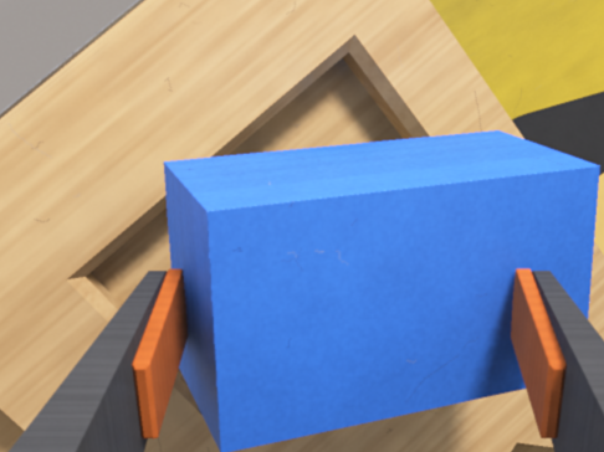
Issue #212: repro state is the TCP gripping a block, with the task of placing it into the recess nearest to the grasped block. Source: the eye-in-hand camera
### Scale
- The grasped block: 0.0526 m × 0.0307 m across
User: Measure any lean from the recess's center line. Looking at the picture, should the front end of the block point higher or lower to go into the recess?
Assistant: lower
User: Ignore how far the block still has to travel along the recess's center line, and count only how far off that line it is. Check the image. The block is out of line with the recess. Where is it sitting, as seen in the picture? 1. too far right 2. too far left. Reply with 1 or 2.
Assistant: 1
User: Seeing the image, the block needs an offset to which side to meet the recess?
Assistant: The left
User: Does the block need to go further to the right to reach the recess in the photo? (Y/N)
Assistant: N
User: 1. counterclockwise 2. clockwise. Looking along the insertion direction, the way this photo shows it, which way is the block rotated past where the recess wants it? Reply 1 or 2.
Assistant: 2
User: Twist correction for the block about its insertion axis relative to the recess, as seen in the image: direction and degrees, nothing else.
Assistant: counterclockwise 36°
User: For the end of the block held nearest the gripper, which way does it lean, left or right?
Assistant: right
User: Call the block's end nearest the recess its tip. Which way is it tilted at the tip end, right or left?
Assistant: left
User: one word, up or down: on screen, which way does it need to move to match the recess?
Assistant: down
